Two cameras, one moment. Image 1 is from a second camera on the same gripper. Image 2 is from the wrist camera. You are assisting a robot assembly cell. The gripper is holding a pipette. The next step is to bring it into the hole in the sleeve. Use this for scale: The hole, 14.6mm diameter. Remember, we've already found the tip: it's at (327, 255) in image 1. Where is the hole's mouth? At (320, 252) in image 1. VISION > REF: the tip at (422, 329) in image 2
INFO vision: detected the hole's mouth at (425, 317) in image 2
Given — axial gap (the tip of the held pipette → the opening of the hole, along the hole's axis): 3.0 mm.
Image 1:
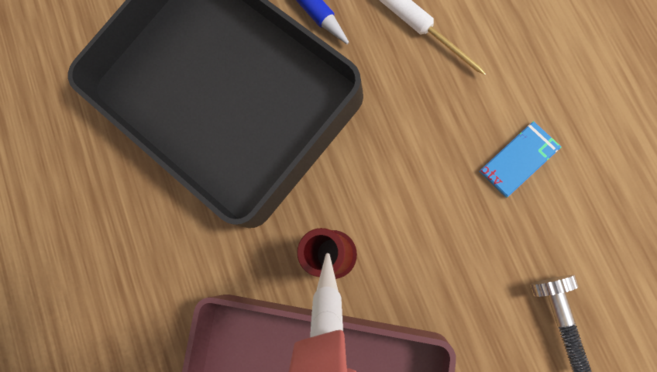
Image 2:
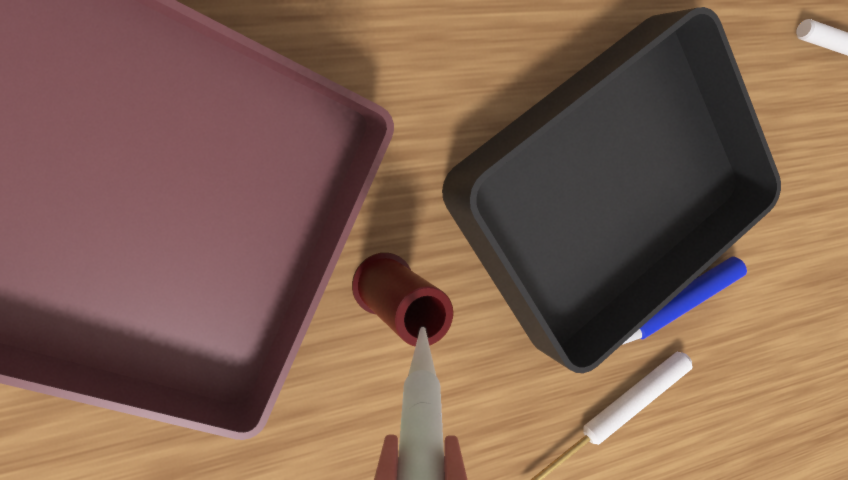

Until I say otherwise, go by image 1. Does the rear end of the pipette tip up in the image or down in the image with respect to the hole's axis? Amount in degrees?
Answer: Down, 21°

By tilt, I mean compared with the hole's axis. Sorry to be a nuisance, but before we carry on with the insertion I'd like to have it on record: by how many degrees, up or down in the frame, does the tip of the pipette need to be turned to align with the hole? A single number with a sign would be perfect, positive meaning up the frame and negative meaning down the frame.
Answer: -21°

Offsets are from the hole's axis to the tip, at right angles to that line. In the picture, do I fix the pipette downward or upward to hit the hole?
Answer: Fix it upward in the picture.

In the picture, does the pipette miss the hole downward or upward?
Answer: It misses downward in the picture.

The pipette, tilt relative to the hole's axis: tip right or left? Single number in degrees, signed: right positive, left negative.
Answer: -6

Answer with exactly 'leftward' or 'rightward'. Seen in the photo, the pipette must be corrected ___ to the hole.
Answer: leftward

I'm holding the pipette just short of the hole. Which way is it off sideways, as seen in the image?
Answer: Right.
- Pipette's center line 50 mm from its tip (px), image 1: (327, 311)
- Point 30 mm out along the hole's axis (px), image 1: (309, 250)
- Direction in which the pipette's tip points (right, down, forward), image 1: [0.01, -0.20, 0.98]
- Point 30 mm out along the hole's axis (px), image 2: (465, 349)
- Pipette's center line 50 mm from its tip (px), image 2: (421, 401)
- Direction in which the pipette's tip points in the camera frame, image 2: [0.01, -0.20, 0.98]
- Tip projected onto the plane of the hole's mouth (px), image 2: (419, 326)
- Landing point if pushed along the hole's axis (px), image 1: (328, 255)

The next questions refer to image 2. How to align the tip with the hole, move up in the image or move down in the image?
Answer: Up
